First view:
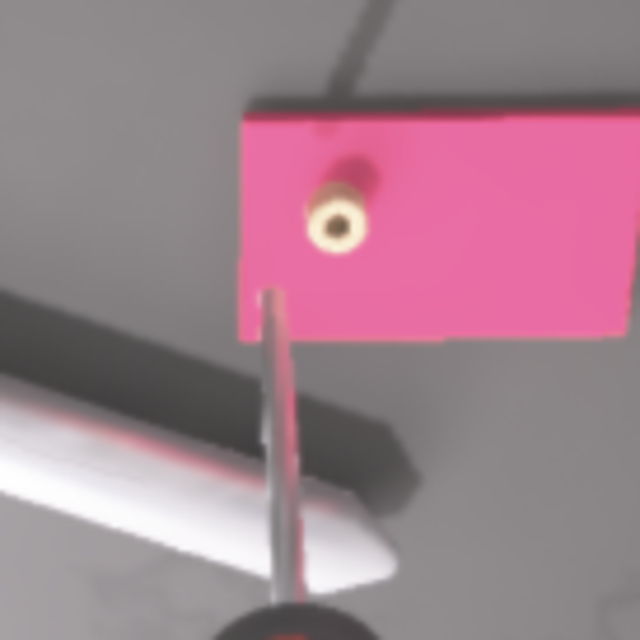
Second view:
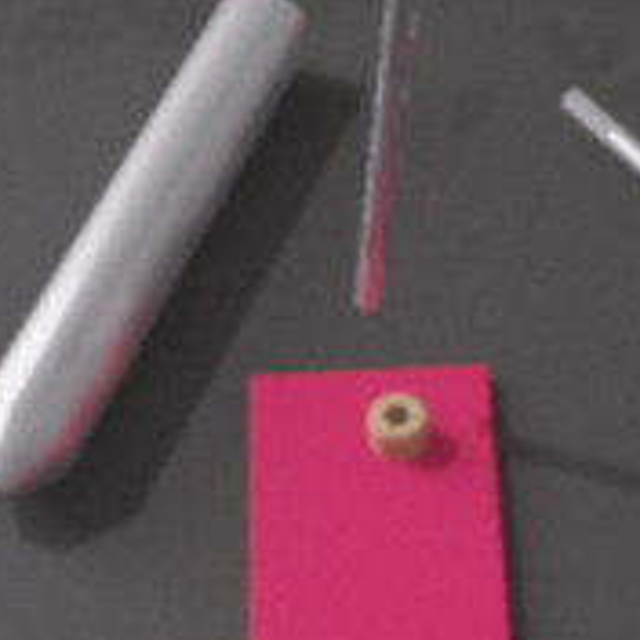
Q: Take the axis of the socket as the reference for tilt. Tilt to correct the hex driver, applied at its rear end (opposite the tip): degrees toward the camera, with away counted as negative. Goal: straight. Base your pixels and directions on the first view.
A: -7°

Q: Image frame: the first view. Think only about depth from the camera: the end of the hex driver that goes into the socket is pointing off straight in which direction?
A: Away from the camera

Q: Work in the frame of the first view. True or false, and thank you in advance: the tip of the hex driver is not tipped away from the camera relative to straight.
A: False

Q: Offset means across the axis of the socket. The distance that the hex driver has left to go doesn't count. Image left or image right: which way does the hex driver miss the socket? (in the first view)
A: Image left

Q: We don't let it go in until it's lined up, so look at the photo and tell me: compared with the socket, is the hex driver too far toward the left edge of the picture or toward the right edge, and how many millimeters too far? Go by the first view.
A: Toward the left edge, 9.1 mm

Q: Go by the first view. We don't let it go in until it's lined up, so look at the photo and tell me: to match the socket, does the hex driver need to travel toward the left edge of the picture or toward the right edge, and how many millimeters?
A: Toward the right edge, 9.1 mm

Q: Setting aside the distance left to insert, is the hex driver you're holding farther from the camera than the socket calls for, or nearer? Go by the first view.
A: Farther

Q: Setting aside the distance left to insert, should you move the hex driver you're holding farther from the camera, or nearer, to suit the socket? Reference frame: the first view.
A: Nearer
